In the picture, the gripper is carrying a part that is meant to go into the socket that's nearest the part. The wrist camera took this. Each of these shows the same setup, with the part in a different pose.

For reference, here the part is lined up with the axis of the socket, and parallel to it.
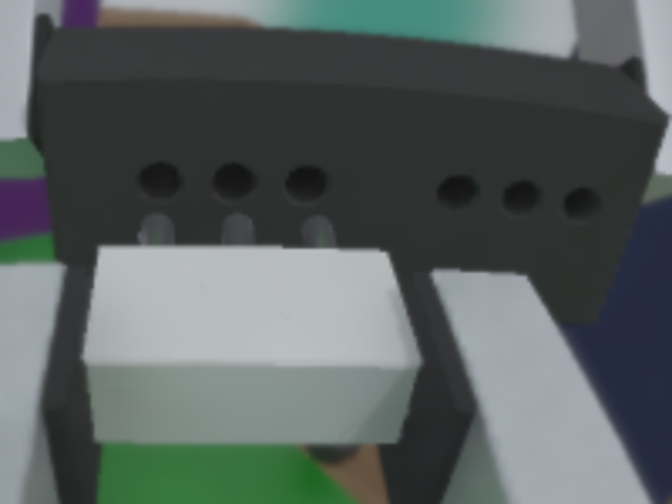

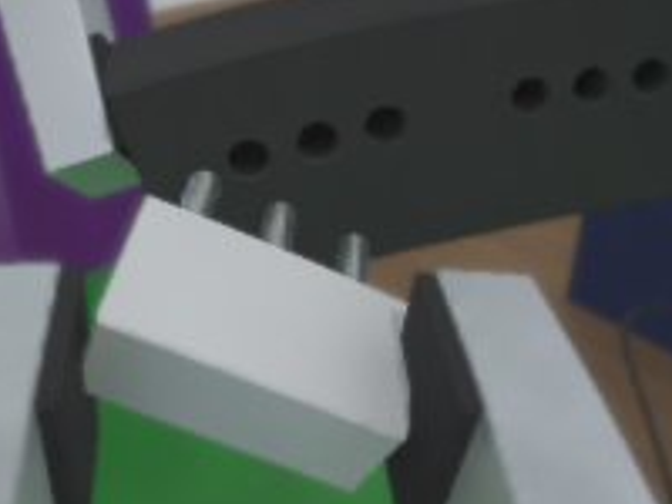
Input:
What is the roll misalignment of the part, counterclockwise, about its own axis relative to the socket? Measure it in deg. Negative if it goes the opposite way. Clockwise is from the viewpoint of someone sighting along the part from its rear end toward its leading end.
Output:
-36
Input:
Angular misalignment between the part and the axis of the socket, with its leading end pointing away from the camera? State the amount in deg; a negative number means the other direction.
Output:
-1

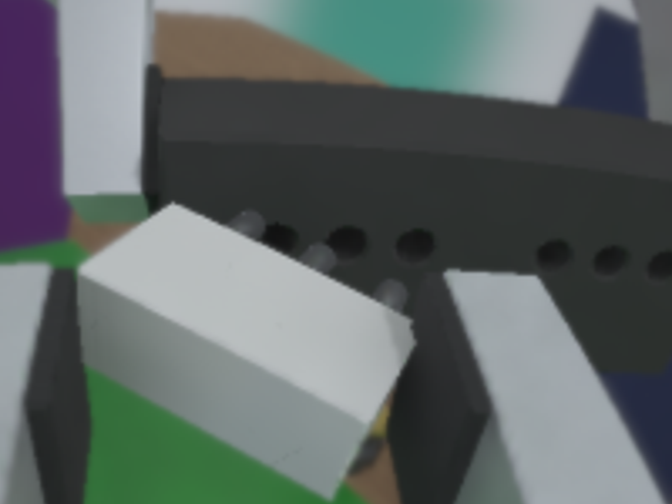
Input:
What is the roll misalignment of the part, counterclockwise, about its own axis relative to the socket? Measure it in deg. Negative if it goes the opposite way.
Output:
-11
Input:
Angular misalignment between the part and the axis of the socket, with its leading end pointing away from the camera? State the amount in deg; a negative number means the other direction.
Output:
+17

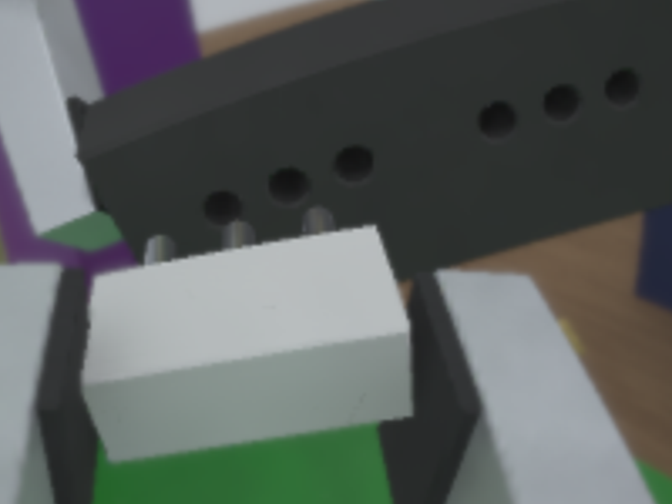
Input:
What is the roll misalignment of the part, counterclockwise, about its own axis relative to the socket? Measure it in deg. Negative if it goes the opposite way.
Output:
-10
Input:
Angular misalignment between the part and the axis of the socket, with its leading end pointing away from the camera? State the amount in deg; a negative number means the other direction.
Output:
+2
